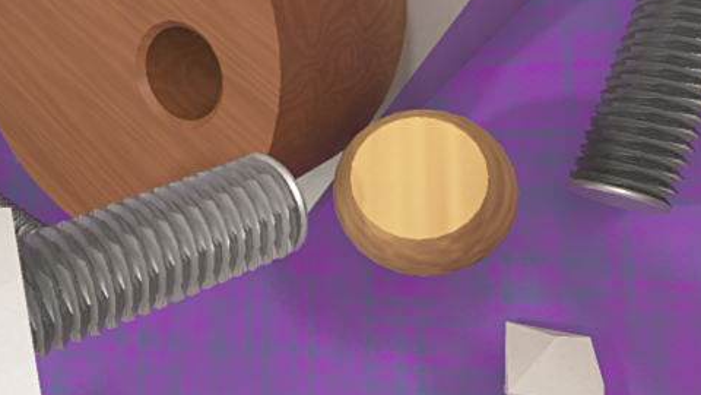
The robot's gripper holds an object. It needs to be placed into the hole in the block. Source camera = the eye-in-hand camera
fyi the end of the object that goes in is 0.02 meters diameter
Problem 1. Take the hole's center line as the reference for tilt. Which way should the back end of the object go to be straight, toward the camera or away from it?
Toward the camera, by 14°.
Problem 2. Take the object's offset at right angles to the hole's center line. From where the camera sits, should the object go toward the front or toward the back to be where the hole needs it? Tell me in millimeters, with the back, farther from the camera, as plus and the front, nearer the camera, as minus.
+19.0 mm
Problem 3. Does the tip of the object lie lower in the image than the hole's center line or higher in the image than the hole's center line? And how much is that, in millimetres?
lower, 30.8 mm
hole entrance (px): (177, 76)
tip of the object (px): (272, 203)
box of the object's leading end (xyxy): [240, 155, 308, 249]
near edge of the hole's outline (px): (210, 55)
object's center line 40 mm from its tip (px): (82, 276)
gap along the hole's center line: 13.3 mm
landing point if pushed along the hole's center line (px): (312, 178)
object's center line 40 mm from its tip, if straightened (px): (122, 293)
